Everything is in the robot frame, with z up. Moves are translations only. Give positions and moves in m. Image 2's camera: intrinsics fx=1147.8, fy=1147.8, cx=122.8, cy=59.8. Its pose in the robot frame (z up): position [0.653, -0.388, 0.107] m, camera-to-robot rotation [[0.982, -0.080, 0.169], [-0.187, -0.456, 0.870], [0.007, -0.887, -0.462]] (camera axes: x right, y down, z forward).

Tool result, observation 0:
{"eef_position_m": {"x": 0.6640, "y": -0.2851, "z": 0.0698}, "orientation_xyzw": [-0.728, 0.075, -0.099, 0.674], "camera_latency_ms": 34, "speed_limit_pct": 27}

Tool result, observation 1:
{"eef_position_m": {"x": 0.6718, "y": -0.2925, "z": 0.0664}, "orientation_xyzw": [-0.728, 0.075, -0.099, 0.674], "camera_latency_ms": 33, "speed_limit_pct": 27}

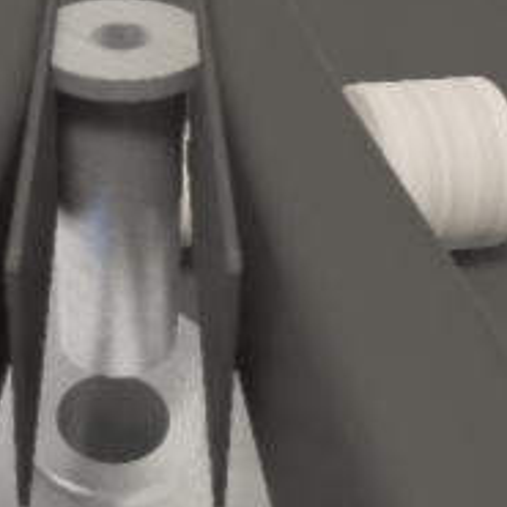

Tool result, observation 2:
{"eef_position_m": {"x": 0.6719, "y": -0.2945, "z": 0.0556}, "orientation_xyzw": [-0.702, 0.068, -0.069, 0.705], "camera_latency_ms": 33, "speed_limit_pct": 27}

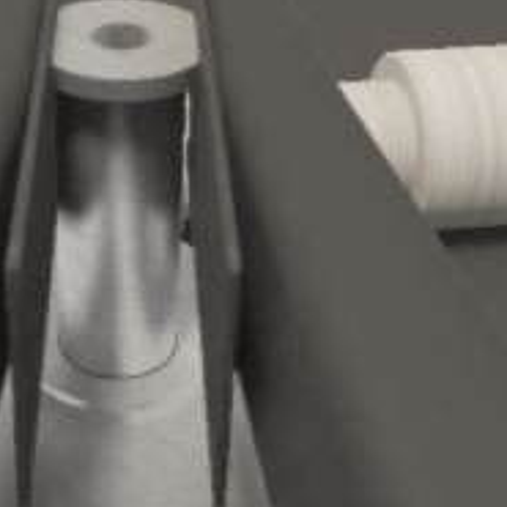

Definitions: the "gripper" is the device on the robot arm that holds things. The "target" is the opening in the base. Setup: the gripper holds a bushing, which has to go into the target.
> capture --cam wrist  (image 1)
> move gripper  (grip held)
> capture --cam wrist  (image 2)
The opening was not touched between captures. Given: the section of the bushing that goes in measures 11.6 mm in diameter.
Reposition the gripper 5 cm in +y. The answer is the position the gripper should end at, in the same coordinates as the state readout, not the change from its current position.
{"x": 0.6719, "y": -0.2445, "z": 0.0556}

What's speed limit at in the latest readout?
27%
